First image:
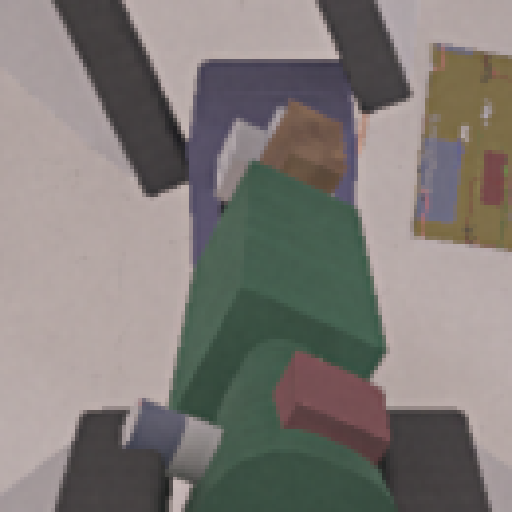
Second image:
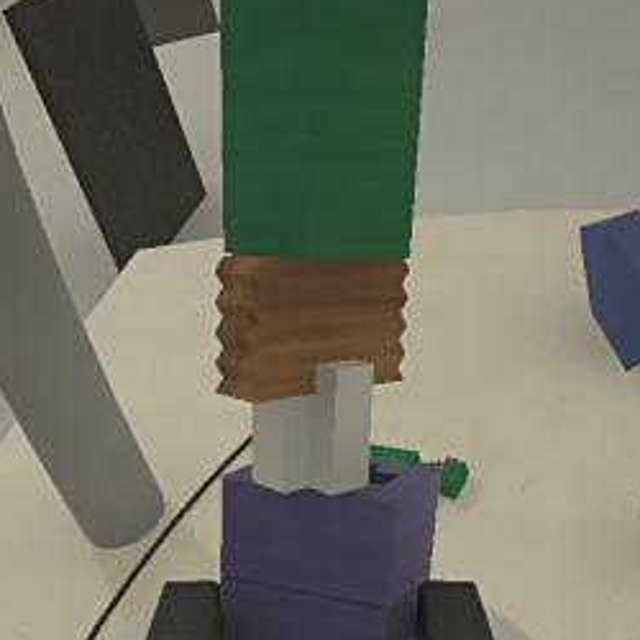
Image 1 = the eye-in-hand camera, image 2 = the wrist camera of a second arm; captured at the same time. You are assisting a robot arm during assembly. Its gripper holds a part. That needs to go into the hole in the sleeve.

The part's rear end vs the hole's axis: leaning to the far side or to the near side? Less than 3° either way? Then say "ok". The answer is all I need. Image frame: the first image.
near side

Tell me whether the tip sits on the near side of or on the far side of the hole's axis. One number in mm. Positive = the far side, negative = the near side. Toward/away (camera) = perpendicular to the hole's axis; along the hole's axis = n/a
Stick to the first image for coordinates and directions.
-7

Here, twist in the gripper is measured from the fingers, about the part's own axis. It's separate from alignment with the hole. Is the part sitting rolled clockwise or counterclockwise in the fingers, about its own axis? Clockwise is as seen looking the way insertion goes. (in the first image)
clockwise

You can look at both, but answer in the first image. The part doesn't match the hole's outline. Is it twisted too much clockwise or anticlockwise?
clockwise

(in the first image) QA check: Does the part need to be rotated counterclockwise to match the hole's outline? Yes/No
Yes
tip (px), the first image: [275, 157]
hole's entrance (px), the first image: [273, 207]
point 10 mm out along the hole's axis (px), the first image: [273, 247]
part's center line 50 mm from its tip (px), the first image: [273, 365]
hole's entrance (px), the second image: [336, 471]
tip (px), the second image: [311, 477]
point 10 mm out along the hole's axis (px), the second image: [341, 386]
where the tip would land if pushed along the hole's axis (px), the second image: [311, 483]
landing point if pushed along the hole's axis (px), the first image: [275, 155]
